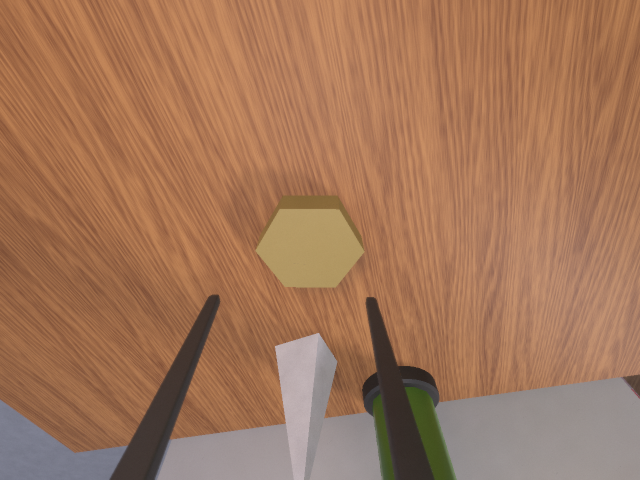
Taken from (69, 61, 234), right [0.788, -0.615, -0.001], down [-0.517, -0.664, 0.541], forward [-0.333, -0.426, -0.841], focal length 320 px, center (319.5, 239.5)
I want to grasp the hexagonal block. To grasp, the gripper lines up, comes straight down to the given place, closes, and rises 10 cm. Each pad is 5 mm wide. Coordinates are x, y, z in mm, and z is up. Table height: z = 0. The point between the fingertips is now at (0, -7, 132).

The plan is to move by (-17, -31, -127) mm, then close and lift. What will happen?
A finger hits the hexagonal block on the way in.

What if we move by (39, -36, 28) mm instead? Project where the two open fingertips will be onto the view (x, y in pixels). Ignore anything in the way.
(346, 360) and (518, 362)

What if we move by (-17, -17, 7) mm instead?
(217, 348) and (356, 349)

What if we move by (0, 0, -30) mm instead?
(235, 257) and (358, 259)

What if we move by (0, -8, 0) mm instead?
(233, 309) and (376, 311)
